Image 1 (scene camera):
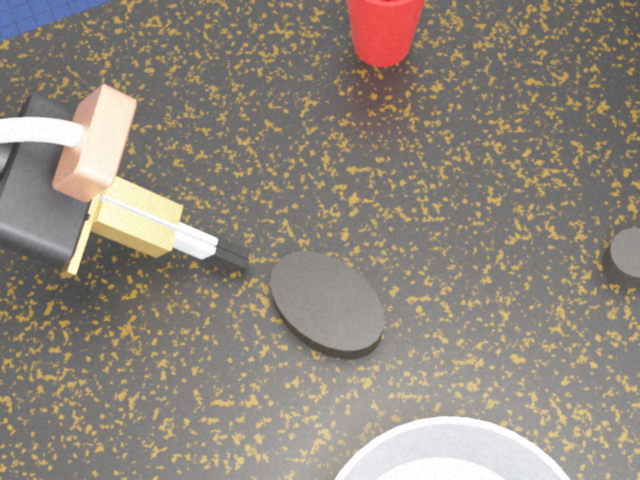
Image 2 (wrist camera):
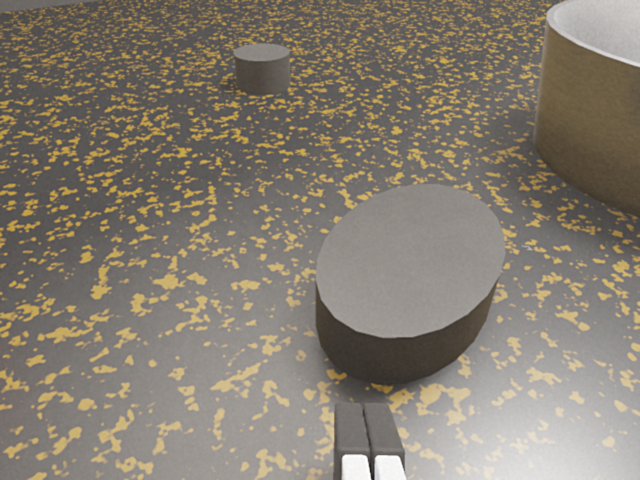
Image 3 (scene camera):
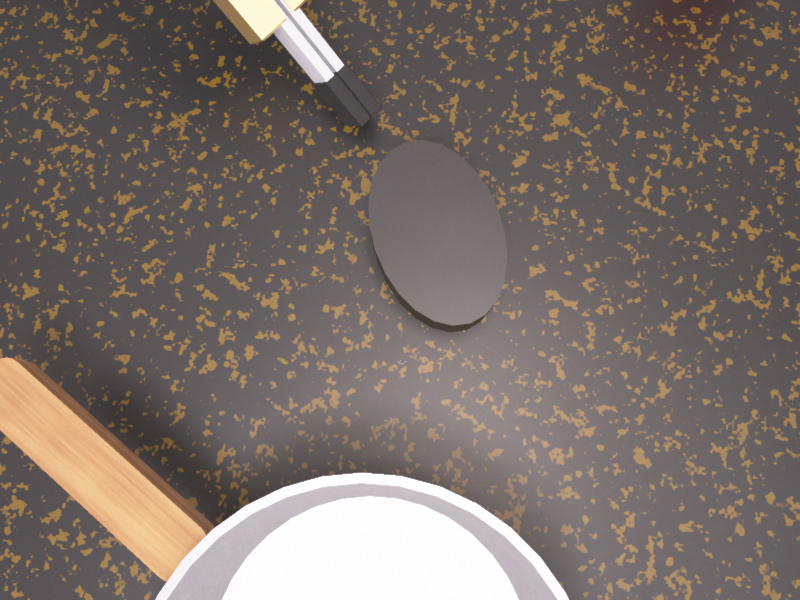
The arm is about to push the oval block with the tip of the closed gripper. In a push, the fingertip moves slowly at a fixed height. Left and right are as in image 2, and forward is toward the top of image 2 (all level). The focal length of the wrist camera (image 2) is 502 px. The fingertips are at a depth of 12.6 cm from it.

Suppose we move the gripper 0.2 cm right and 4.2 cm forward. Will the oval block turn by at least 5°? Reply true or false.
true

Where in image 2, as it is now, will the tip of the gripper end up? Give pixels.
[359, 321]

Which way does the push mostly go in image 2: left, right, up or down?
up

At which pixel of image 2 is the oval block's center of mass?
[410, 269]

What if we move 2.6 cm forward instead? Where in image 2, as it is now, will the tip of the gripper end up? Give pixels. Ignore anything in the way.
[355, 361]
